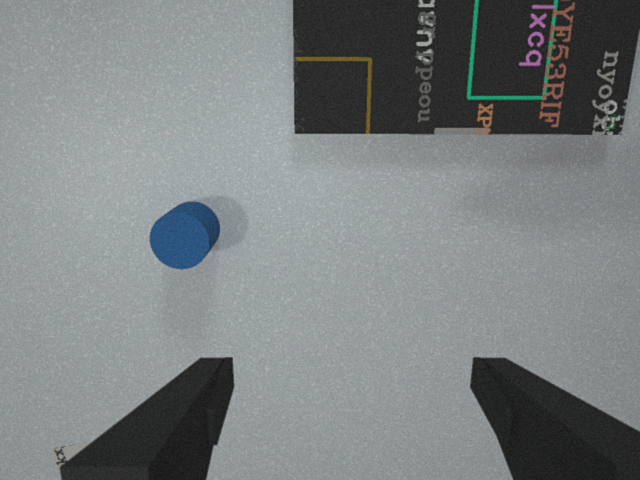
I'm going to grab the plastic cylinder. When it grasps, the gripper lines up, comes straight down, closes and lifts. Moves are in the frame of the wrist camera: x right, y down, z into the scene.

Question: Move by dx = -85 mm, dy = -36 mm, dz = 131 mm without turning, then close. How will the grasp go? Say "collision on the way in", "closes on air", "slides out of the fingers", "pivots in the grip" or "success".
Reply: success

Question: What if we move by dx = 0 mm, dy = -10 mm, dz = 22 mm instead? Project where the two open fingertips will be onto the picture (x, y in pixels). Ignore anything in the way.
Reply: (246, 321) and (448, 322)

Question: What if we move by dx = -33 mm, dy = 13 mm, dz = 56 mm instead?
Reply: (175, 365) and (342, 365)

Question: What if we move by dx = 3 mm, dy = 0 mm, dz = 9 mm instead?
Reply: (250, 361) and (471, 361)

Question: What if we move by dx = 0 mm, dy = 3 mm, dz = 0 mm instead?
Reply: (232, 382) and (469, 382)
